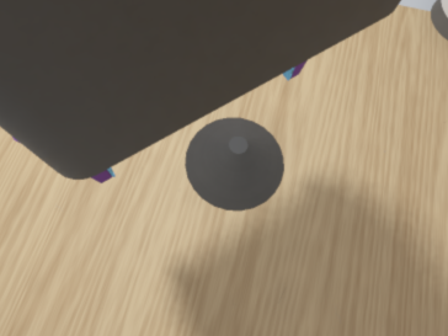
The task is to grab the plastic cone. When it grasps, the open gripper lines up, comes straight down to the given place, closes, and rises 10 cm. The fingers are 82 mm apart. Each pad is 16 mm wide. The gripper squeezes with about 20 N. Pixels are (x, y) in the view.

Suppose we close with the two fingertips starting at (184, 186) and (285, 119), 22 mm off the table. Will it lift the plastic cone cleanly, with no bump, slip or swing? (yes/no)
no
